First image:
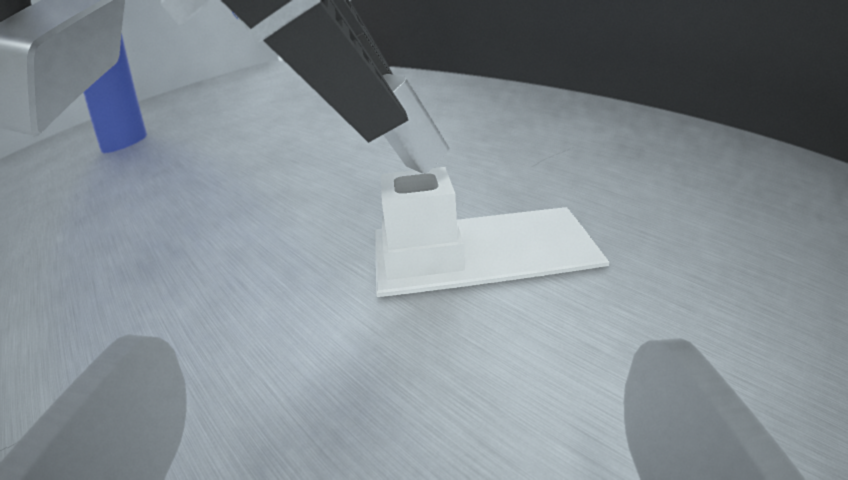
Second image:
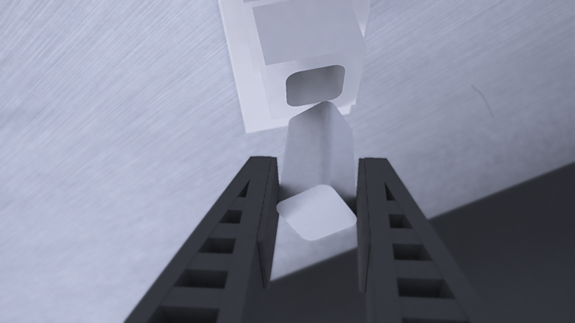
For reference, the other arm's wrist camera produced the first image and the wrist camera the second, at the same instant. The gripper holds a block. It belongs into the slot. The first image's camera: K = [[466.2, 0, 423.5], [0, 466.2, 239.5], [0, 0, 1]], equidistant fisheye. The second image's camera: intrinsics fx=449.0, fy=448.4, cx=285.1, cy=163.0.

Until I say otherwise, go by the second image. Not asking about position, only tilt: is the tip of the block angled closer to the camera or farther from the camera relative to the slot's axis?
Farther
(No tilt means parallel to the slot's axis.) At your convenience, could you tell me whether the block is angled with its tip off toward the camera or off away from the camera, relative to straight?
Away
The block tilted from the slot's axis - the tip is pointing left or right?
Right
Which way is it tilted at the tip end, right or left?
right
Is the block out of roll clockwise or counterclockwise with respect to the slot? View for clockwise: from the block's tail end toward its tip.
Counterclockwise
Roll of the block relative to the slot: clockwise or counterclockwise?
Counterclockwise
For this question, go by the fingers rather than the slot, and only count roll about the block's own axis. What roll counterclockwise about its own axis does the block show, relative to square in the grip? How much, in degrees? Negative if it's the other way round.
32
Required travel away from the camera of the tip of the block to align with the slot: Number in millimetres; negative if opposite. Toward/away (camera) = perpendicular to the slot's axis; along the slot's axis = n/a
-4.7
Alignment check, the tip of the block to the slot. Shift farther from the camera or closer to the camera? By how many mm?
4.7 mm closer
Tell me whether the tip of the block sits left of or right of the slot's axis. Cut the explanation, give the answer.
Left
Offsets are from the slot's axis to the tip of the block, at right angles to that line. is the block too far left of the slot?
yes
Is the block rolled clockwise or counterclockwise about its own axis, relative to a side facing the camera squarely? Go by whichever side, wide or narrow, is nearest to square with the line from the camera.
Counterclockwise
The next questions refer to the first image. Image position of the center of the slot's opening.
[415, 183]
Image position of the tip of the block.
[427, 156]
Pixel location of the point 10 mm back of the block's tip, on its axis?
[413, 136]
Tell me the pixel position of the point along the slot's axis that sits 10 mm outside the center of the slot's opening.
[413, 157]
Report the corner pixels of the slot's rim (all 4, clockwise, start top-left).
[393, 177], [434, 172], [439, 189], [395, 194]
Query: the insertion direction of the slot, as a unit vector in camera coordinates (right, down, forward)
[0.08, 0.86, 0.51]
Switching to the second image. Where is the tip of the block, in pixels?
[320, 128]
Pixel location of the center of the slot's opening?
[315, 86]
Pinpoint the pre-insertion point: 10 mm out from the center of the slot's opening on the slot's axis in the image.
[323, 117]
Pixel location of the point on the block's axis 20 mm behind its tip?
[318, 177]
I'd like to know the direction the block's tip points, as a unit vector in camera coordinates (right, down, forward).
[0.09, -0.64, 0.77]
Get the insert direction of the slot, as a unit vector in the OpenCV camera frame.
[-0.20, -0.88, 0.43]
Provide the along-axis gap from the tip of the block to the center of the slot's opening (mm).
10.2
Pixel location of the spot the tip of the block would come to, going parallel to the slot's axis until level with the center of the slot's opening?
[312, 97]
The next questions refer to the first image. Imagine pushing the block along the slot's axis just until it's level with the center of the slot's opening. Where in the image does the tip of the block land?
[429, 182]
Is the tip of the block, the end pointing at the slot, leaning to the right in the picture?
Yes
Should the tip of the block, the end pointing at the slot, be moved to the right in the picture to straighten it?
No
